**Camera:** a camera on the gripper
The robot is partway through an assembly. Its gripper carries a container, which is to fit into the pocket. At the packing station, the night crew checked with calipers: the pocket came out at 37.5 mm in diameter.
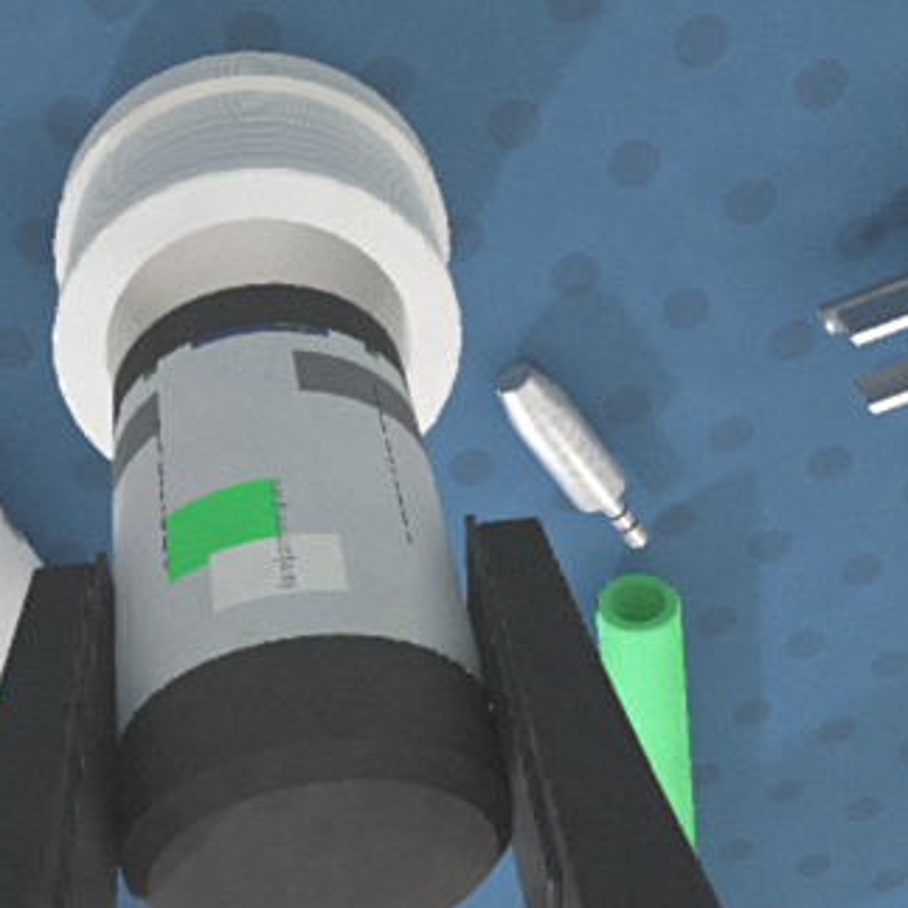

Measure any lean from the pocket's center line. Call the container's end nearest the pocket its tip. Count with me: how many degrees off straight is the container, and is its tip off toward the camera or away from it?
9 degrees, toward the camera.
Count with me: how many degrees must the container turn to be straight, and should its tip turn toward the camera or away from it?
9 degrees, away from the camera.
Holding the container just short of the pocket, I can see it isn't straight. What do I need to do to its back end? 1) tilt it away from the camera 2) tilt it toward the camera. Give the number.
2
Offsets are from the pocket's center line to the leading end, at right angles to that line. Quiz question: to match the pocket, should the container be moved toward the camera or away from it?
Away from it
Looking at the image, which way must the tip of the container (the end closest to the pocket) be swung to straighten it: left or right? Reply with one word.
right
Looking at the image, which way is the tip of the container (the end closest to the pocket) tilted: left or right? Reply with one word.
left
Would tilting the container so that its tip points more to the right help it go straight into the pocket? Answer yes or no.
yes
